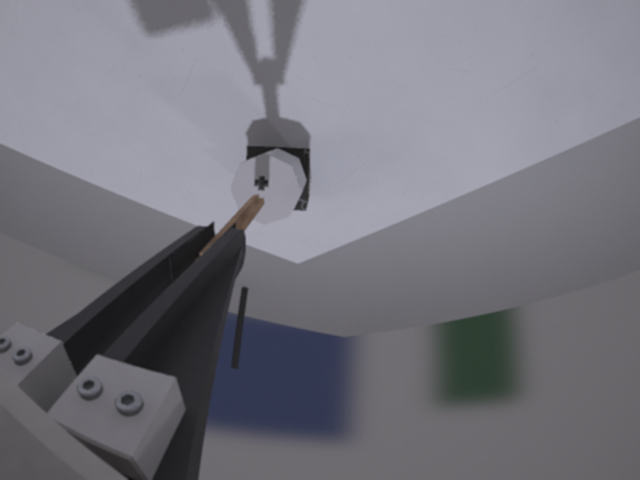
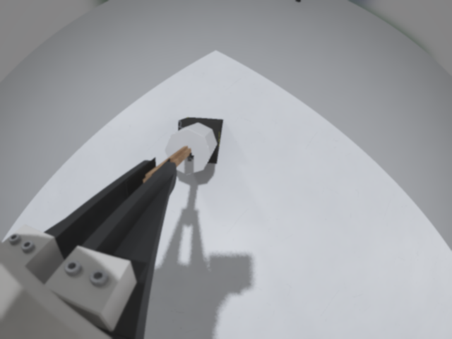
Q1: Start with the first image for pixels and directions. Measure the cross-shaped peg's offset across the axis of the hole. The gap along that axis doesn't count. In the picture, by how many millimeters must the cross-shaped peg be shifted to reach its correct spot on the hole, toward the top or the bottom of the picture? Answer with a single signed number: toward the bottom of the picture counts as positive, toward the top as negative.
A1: -9.7 mm

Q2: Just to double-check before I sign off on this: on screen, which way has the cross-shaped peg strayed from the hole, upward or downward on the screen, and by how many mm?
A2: Downward, 9.7 mm

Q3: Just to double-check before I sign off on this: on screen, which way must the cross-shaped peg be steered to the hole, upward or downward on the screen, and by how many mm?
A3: Upward, 9.7 mm

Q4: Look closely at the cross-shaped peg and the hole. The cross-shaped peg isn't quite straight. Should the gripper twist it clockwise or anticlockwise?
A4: clockwise

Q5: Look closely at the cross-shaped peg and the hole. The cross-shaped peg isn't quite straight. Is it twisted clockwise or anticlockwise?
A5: anticlockwise

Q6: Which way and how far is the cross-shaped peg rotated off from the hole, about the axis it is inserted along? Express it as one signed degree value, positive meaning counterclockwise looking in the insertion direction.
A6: +12°

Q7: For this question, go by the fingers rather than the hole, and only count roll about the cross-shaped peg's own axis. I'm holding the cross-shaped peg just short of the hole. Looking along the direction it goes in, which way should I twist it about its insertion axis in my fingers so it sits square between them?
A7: Clockwise

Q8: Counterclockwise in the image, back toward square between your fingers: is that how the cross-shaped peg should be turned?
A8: No

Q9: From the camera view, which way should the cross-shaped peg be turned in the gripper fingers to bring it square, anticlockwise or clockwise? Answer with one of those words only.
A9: clockwise

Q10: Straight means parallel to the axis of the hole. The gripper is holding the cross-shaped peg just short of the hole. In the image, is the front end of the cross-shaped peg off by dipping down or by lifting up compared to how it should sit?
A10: up

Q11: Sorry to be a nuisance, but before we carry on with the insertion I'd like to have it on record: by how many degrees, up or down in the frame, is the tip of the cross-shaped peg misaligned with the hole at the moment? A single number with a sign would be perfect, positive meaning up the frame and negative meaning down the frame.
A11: +3°
